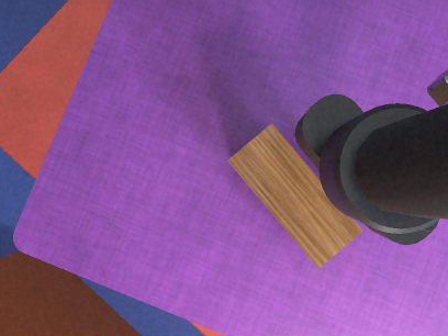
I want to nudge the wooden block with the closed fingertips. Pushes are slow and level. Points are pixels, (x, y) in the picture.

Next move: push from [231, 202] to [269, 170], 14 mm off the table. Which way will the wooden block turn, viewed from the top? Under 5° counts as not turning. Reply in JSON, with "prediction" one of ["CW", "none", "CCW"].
{"prediction": "CW"}
